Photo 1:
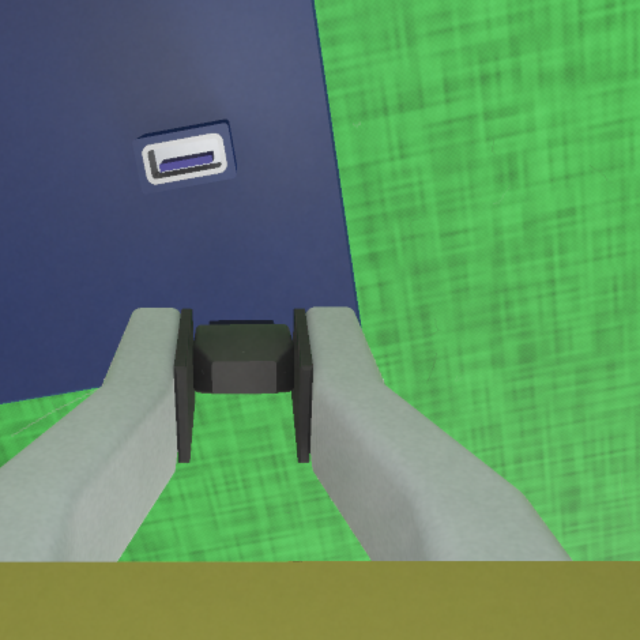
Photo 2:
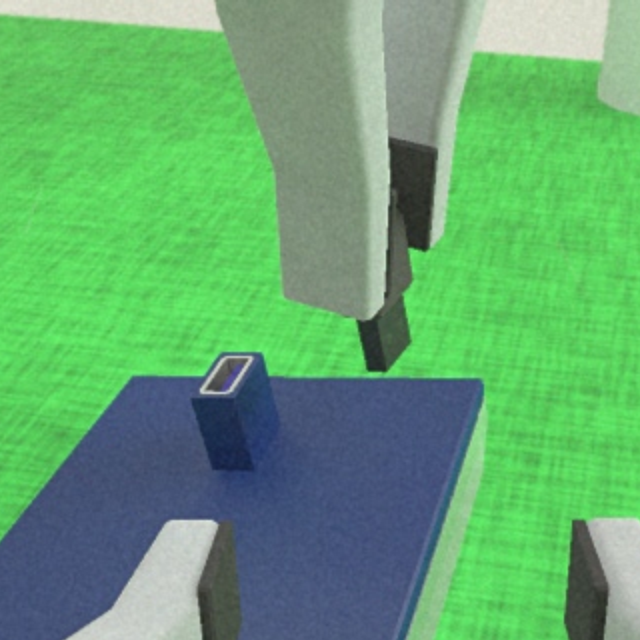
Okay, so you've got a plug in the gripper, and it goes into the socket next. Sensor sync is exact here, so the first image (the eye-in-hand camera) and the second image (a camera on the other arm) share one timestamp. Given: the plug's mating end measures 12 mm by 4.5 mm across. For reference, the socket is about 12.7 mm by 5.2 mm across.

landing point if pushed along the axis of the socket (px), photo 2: [390, 363]
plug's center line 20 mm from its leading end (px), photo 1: [243, 359]
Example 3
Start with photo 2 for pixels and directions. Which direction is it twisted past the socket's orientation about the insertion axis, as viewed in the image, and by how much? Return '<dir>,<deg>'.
clockwise,10
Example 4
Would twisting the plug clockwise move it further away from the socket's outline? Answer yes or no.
Yes
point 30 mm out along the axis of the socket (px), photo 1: [172, 176]
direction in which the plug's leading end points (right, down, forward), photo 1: [-0.01, -0.23, 0.97]
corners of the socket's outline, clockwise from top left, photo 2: [226, 358], [249, 358], [227, 391], [203, 391]
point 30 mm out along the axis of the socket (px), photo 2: [186, 230]
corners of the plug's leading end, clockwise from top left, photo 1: [209, 320], [273, 319], [273, 343], [209, 343]
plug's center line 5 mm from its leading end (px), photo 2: [385, 333]
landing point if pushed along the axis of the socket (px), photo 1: [241, 329]
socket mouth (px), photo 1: [184, 158]
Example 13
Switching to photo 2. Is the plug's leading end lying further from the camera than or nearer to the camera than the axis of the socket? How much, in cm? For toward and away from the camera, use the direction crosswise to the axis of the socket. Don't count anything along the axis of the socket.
0.92 cm nearer
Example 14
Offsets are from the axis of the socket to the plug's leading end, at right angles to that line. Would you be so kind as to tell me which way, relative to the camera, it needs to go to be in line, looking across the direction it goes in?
Away from the camera
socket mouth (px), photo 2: [227, 374]
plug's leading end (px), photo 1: [241, 331]
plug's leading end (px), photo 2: [389, 357]
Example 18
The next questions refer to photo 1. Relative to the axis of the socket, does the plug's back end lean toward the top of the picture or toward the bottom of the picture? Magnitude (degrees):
3° up
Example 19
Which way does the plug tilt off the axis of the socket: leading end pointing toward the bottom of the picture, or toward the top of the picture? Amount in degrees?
3° down
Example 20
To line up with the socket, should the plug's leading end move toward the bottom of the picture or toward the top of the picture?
up
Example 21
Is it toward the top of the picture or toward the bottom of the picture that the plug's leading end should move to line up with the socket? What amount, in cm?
3.15 cm up
